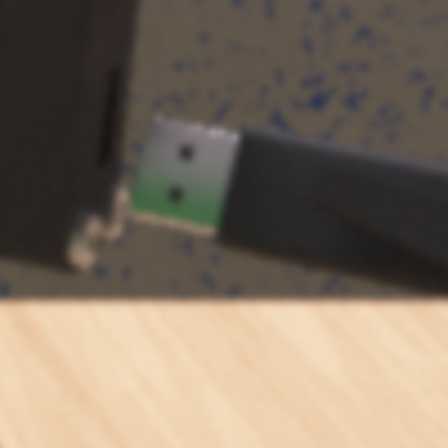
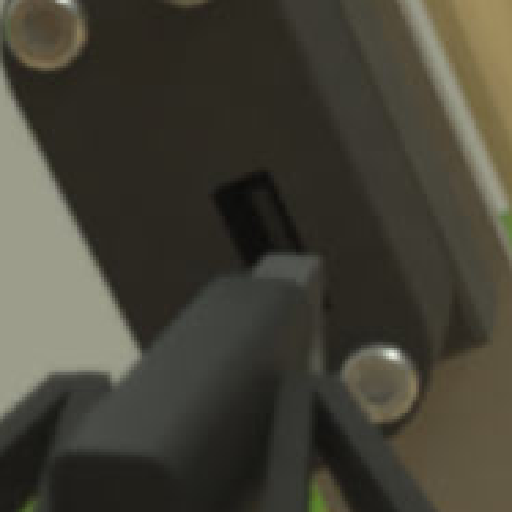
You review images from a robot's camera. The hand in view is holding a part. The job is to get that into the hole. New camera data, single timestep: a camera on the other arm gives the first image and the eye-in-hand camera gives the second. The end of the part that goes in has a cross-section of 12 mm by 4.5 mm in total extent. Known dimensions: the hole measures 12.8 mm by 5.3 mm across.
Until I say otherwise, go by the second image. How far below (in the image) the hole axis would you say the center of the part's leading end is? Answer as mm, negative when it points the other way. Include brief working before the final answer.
Tip at [295, 328], hole at [271, 251]
Gap along the axis ≈ 4.8 mm
Pushed straight in, it lands at [304, 312]
Its miss has a component of 60.9 px down in the image
Scale that way ≈ 12.03 px/mm
Offset = 60.9 / 12.03 = 5.1 mm
Answer: 5.1
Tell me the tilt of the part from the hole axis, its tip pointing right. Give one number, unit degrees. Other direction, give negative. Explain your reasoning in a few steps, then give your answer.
Tip at [295, 328]
30 mm back along its center line: [197, 460]
If it were straight, that would be at [227, 448]
The difference has a component of 30.8 px left
At about 15.14 px/mm, that's 30.8 / 15.14 = 2.0 mm
Its back end leans asin(2.0 / 30) = 4° that way, so its tip points right
Answer: 4
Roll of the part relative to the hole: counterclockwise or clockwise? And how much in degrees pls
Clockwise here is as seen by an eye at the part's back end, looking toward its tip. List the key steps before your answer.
Across its tip, its midline runs from [267, 326] to [323, 329]
Matched to the hole, that would run from [270, 338] to [320, 318]
So it's rolled about 25° clockwise
Answer: 25° clockwise
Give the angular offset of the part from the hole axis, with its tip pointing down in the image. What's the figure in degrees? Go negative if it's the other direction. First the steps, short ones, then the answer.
Tip at [295, 328]
30 mm back along its center line: [197, 460]
If it were straight, that would be at [227, 448]
The difference has a component of 13.7 px down in the image
At about 14.52 px/mm, that's 13.7 / 14.52 = 0.9 mm
Its back end leans asin(0.9 / 30) = 2° that way, so its tip points up in the image
Answer: -2
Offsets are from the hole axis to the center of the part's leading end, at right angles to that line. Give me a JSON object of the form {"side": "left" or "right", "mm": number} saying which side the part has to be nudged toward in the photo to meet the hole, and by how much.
{"side": "left", "mm": 2.6}
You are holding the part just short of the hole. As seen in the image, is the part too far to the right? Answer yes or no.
Yes
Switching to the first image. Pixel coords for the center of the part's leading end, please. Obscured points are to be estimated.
[142, 167]
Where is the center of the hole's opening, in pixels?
[109, 117]
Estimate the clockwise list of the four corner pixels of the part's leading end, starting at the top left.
[149, 117], [158, 124], [135, 217], [125, 211]
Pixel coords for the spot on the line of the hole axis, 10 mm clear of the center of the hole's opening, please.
[187, 131]
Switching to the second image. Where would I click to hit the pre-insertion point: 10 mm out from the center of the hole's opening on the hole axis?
[250, 280]
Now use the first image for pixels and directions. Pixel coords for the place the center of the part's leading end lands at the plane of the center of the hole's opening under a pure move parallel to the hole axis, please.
[105, 160]
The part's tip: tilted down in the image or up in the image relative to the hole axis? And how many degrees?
1° up
